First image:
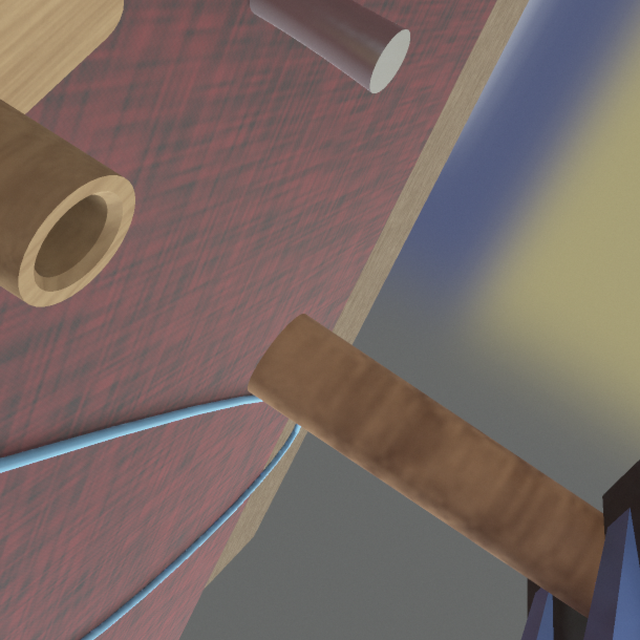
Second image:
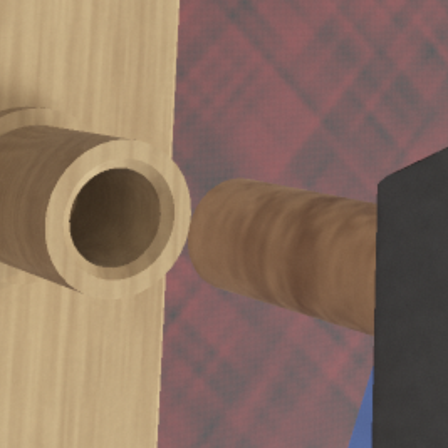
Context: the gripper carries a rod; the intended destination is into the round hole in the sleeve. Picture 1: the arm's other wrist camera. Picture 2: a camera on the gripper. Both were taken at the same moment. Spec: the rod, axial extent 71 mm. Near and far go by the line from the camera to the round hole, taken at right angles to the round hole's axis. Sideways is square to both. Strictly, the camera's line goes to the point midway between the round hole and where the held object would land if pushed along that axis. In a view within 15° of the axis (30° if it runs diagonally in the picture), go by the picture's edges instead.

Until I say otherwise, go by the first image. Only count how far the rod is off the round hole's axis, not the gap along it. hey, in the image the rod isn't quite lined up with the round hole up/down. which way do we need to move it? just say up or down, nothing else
down
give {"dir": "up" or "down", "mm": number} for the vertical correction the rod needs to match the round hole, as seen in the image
{"dir": "down", "mm": 1.3}
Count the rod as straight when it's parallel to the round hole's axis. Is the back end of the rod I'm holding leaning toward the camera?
No.
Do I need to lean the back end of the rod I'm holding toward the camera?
Yes.
